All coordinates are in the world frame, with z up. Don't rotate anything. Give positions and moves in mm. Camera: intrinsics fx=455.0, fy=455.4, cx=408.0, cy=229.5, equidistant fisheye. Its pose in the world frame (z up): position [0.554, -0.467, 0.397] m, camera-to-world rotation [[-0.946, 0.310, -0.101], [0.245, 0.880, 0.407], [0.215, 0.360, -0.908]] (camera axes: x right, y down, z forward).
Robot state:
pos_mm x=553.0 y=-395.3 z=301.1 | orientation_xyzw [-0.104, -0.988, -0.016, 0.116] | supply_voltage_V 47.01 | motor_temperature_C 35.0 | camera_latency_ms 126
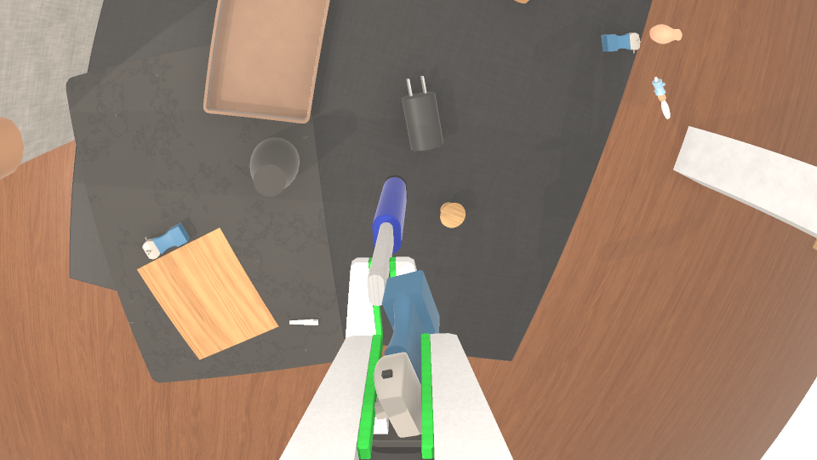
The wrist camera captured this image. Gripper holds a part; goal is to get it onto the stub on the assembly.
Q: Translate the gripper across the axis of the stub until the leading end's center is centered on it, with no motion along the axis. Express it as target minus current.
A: x=13.9 y=4.1 z=-3.4
